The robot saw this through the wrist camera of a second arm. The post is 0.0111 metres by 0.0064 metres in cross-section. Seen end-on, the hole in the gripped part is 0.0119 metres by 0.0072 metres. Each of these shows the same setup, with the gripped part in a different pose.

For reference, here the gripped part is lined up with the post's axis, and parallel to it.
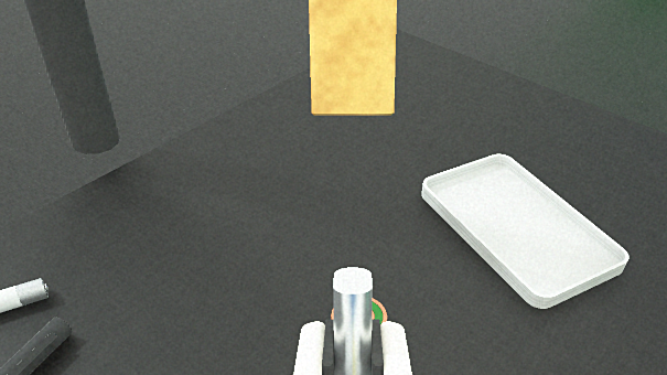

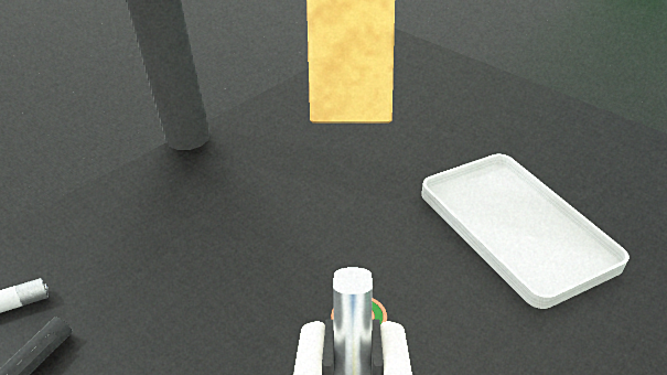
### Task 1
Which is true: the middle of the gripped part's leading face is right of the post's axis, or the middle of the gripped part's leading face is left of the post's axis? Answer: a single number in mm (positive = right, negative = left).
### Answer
0
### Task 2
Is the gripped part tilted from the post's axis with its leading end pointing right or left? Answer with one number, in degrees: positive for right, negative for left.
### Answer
0
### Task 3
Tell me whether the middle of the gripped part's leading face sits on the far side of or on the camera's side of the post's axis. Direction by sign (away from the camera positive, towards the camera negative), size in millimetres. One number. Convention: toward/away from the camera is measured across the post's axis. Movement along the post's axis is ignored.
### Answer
0
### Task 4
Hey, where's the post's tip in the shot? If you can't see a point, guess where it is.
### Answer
(352, 280)
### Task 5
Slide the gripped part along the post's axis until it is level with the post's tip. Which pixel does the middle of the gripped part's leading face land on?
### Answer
(351, 279)

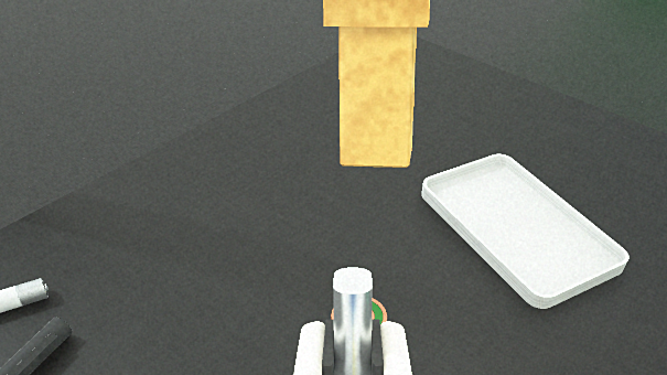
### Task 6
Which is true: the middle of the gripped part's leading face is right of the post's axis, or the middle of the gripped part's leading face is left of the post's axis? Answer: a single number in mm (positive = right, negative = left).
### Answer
4
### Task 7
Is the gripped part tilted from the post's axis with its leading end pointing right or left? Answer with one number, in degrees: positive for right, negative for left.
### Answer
0
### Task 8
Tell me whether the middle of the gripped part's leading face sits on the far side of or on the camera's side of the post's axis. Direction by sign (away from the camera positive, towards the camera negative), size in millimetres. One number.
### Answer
13
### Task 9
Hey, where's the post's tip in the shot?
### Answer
(352, 280)
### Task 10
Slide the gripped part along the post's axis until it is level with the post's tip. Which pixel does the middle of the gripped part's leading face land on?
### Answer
(376, 251)

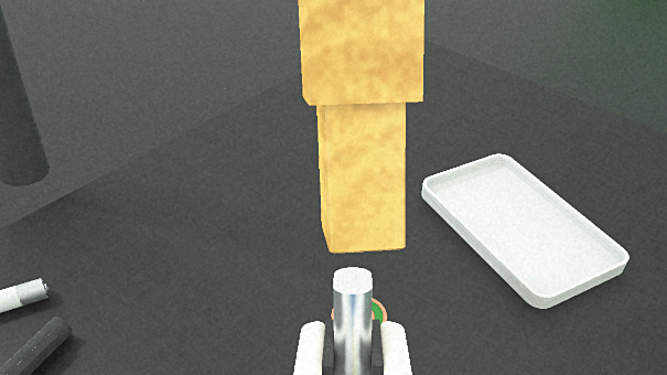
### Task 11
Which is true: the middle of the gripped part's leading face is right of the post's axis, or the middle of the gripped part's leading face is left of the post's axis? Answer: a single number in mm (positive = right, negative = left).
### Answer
1
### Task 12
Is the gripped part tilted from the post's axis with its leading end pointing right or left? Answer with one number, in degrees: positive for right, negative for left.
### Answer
1
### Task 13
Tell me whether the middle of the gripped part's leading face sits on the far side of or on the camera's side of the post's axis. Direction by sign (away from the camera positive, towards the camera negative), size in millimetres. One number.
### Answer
-1
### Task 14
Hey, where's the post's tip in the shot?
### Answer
(352, 280)
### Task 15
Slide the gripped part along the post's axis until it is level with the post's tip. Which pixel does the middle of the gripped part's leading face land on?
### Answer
(360, 283)

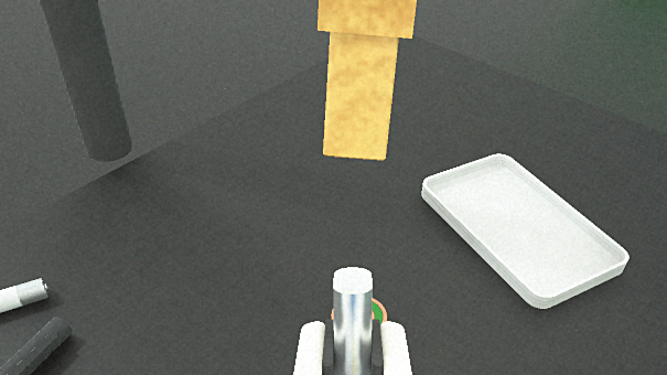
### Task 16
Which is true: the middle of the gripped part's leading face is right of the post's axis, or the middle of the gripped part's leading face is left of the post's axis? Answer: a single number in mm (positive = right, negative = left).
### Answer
0
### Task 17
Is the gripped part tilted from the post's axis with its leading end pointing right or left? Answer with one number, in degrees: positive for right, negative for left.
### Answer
-5
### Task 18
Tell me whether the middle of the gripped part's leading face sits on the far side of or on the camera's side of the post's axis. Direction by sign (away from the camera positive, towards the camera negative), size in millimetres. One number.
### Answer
25
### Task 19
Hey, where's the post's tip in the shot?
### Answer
(352, 280)
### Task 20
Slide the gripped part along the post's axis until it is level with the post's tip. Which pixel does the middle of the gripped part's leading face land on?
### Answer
(354, 231)

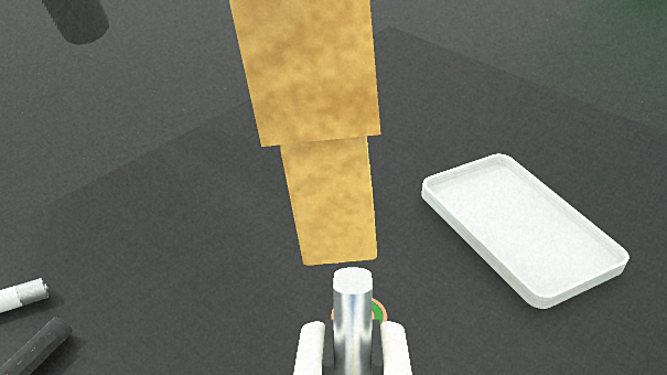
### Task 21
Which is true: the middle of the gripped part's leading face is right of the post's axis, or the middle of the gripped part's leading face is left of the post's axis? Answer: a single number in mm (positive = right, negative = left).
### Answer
-2
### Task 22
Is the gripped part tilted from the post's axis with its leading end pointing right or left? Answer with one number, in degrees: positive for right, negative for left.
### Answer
6
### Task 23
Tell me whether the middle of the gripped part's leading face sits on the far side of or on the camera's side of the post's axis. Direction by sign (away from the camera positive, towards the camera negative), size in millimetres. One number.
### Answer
0
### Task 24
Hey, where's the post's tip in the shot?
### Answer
(352, 280)
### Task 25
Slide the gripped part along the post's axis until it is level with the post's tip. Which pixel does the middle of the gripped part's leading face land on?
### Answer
(340, 279)

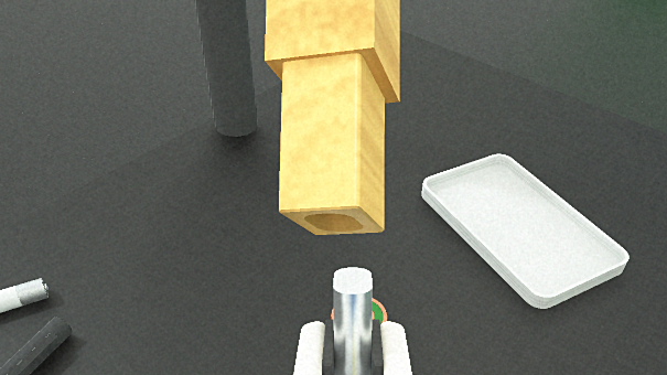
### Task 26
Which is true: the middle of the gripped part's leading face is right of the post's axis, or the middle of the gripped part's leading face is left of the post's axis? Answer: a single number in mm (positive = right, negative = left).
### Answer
-3
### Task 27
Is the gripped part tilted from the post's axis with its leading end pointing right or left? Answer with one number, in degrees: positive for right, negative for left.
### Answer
-1
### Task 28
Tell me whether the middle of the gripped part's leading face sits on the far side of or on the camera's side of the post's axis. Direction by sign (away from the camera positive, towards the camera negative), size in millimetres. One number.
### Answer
-10
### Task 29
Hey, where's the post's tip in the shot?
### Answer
(352, 280)
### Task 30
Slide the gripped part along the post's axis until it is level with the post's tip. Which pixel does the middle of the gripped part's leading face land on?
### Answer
(335, 305)

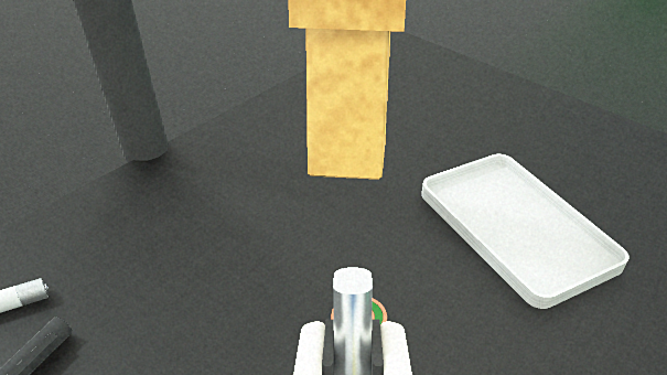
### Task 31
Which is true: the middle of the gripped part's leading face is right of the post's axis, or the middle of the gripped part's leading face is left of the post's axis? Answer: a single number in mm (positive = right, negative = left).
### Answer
-1
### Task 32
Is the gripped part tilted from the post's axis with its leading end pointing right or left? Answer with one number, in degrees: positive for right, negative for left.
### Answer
-1
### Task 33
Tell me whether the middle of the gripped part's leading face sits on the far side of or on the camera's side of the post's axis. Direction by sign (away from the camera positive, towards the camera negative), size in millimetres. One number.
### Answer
6
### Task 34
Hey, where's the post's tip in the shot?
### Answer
(352, 280)
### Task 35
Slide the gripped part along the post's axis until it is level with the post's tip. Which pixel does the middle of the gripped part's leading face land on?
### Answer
(348, 267)
